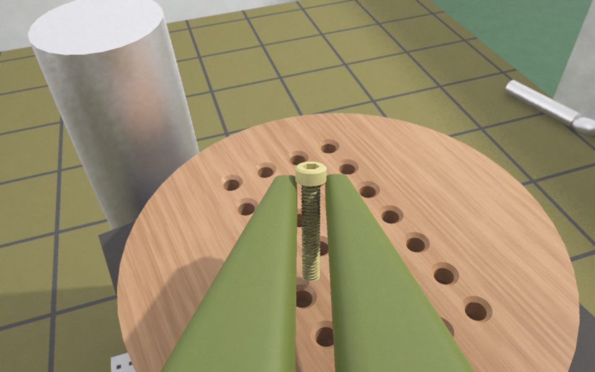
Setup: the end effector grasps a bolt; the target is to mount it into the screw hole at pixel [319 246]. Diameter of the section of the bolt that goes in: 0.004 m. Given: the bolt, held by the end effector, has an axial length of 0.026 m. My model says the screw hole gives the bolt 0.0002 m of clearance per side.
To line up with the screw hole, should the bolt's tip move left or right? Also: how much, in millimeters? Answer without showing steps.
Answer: 2.1 mm right

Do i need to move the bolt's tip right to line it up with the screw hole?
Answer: yes

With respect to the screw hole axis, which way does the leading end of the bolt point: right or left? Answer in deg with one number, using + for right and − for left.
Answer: -1

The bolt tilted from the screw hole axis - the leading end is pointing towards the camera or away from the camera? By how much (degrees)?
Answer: 22° towards

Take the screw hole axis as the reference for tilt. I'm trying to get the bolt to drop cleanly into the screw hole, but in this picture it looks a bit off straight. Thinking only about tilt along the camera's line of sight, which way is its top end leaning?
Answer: Away from the camera

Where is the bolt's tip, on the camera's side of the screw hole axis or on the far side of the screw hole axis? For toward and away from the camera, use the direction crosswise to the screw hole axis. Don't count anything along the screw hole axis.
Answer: camera's side

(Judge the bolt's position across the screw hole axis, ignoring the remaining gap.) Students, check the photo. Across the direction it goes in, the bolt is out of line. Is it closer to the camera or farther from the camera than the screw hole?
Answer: Closer
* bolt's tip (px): [310, 277]
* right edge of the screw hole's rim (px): [329, 245]
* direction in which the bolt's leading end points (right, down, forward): [0.01, 0.92, 0.39]
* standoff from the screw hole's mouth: 2.5 mm
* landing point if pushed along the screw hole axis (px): [311, 283]
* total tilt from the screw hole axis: 22°
